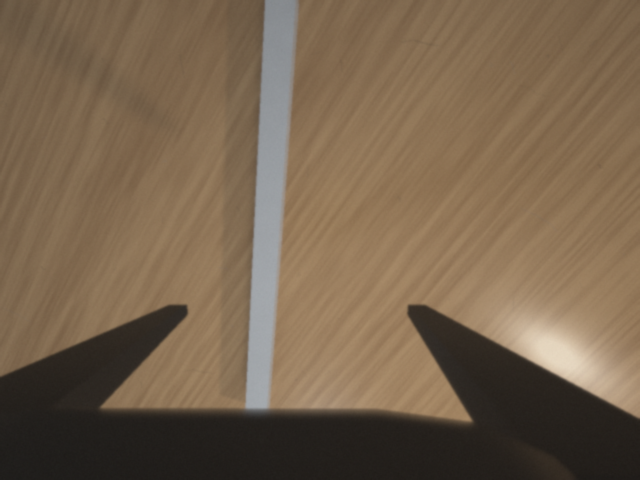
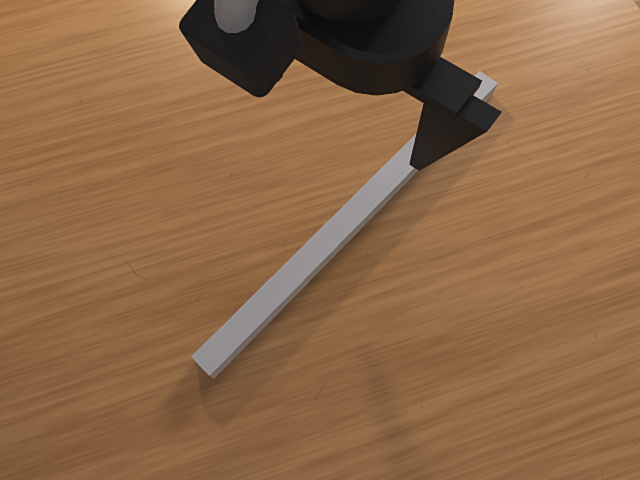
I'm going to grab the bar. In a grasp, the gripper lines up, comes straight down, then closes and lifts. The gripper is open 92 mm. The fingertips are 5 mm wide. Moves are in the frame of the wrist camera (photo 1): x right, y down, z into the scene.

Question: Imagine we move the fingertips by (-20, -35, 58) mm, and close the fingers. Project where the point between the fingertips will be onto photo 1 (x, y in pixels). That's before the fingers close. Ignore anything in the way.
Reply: (274, 230)

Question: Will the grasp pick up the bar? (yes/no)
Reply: yes

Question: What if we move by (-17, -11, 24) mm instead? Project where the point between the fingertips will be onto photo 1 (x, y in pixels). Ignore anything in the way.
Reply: (268, 274)

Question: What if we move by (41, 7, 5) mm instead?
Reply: (392, 321)

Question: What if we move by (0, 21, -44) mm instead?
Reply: (280, 448)

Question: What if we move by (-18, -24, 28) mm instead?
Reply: (268, 249)
